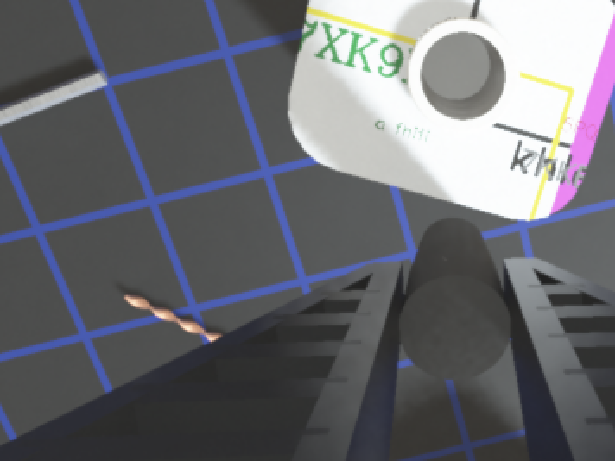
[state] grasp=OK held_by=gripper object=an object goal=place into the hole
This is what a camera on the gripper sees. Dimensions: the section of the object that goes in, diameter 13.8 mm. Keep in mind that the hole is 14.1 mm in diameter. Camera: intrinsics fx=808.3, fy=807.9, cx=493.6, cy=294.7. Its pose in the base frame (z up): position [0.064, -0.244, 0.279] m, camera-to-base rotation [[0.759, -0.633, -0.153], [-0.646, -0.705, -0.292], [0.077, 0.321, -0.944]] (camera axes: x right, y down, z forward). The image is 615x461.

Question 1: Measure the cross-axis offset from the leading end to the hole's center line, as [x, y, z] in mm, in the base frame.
[20.4, 20.6, 0.0]
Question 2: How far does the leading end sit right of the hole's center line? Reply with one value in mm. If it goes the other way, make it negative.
-2
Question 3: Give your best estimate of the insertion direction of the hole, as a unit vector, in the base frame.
[0.00, 0.00, -1.00]
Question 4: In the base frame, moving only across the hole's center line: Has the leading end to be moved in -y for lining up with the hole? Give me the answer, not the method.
No
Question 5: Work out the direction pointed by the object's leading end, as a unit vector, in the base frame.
[0.02, -0.01, -1.00]
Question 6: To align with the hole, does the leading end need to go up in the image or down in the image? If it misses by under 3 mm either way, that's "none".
Up
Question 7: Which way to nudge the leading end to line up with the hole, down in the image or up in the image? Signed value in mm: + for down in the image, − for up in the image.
-29
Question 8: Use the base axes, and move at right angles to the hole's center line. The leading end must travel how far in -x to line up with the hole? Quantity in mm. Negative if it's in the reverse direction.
-20
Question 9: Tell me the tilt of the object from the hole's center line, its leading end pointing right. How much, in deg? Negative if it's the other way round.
1
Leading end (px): [452, 249]
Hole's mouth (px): [463, 76]
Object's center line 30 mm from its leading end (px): [454, 309]
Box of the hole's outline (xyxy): [420, 31, 506, 120]
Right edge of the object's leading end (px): [485, 249]
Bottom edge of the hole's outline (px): [463, 120]
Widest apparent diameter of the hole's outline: 89 px
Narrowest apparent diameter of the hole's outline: 86 px
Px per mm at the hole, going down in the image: 6.4
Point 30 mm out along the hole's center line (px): [472, 92]
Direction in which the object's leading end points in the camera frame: [-0.06, -0.33, 0.94]
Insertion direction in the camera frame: [-0.08, -0.32, 0.94]
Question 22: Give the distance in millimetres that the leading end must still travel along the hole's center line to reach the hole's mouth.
Can't tell exactly from nearly end-on: probably 0 to 4 mm. A look from the side would help.
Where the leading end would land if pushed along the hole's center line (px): [452, 249]
